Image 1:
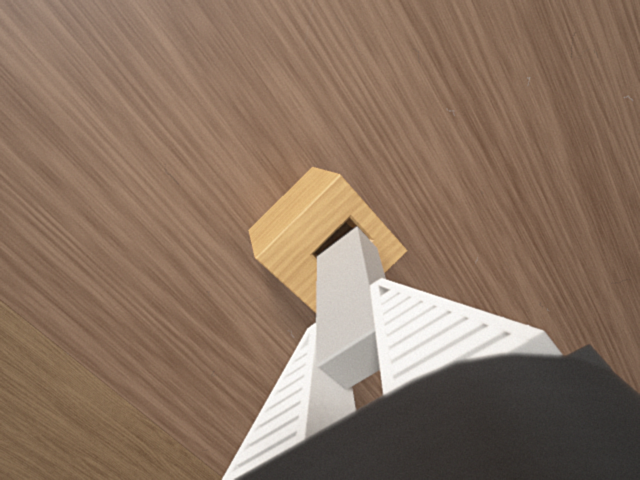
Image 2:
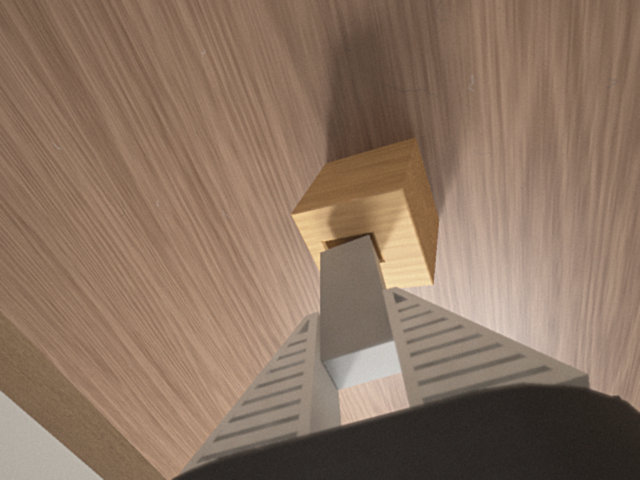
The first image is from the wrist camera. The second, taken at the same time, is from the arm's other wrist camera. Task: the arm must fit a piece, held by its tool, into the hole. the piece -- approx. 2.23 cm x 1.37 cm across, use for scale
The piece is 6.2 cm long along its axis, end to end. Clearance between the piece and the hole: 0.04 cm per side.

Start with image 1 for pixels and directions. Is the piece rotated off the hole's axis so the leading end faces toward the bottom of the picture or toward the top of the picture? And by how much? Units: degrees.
14° up
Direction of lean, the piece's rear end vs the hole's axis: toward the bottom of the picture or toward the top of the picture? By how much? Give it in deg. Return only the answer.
14° down
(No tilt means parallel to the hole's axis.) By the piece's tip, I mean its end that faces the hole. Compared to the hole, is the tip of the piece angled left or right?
Right.
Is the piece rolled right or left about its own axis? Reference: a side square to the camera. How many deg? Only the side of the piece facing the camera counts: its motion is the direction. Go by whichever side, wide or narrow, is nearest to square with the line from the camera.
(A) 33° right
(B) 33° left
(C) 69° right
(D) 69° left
B
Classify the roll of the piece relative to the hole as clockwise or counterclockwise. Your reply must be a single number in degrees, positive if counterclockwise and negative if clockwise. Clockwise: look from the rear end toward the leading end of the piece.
0
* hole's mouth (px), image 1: (342, 247)
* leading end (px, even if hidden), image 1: (346, 251)
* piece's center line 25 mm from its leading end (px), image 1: (351, 285)
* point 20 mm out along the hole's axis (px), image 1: (357, 260)
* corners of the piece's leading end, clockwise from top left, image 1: (319, 256), (356, 227), (375, 247), (337, 274)
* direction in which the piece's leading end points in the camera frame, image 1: [0.00, -0.47, 0.88]
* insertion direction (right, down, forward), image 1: [-0.23, -0.24, 0.94]
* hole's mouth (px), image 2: (352, 251)
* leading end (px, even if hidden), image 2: (349, 255)
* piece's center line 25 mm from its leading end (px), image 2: (354, 289)
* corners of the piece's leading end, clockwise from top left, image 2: (321, 252), (367, 235), (377, 259), (332, 274)
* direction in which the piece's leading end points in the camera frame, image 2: [0.00, -0.47, 0.88]
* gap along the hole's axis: 4.6 mm
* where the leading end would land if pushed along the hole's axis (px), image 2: (352, 249)
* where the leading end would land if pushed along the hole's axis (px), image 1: (343, 248)
